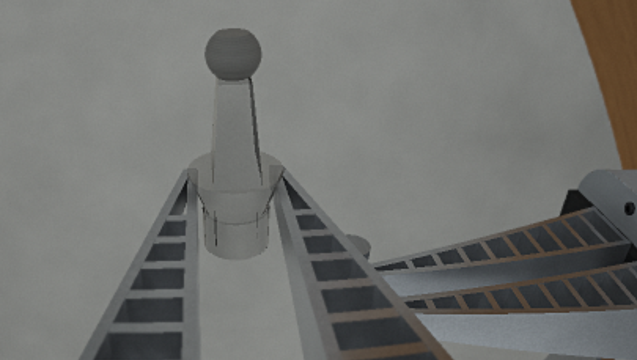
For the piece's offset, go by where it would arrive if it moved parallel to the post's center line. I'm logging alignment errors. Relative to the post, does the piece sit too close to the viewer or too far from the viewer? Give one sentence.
It sits too close to the viewer.
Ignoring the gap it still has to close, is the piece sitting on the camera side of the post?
Yes
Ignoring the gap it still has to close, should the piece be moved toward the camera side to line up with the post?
No
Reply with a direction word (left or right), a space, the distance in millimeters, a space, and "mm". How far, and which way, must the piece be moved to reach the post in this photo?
right 30 mm
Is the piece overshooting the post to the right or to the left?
left
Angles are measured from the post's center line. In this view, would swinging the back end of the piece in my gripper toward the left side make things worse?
Yes
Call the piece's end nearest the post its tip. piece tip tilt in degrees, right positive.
4
